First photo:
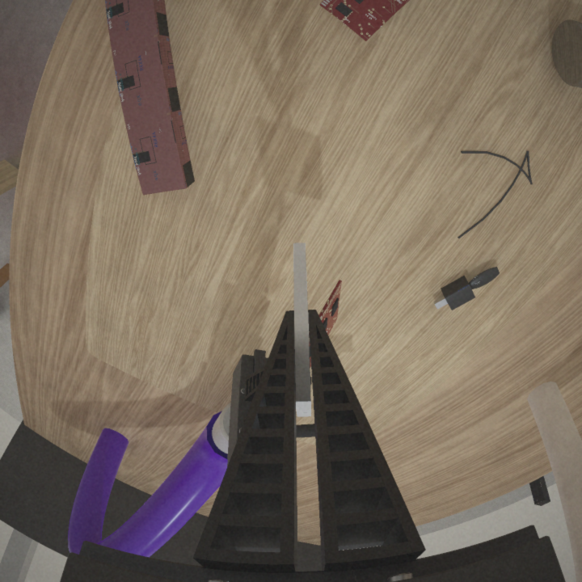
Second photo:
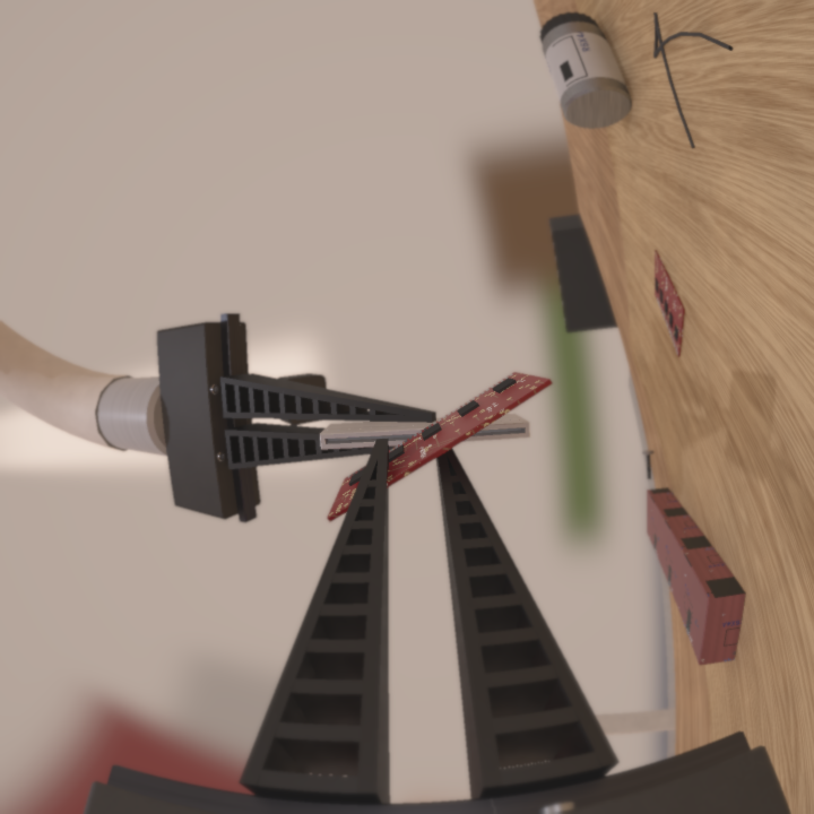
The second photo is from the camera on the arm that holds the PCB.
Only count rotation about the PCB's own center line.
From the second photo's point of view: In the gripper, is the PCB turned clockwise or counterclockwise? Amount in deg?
counterclockwise, 29°
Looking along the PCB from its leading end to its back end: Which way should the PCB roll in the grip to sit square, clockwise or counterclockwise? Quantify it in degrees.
counterclockwise, 29°
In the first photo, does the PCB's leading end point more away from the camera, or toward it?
toward
